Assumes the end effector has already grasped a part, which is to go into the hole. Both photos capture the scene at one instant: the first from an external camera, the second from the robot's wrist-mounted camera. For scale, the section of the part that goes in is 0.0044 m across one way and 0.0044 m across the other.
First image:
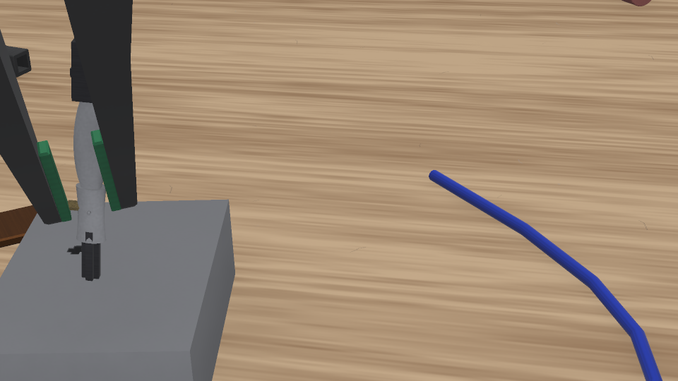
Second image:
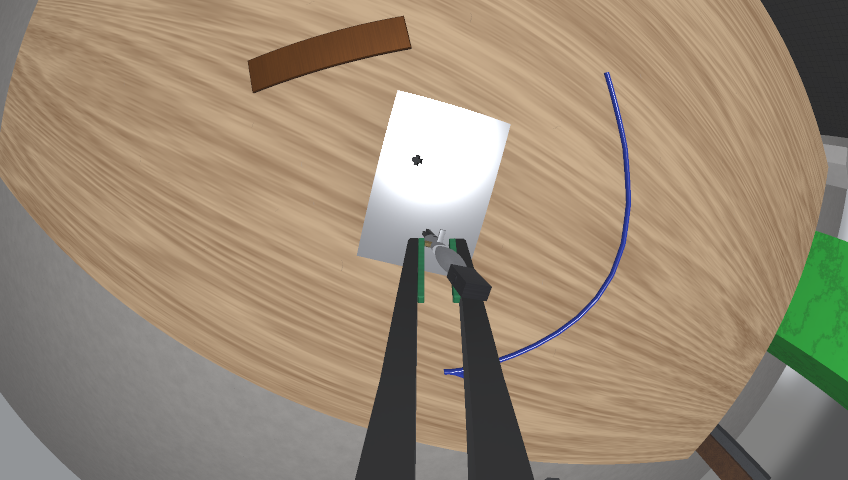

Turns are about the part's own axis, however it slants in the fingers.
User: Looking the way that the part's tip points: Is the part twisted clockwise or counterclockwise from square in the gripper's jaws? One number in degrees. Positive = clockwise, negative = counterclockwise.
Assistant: +16
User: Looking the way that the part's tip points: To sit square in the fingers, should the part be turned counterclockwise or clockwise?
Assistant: Counterclockwise
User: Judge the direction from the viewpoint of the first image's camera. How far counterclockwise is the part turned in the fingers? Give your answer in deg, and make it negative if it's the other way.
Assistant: -16
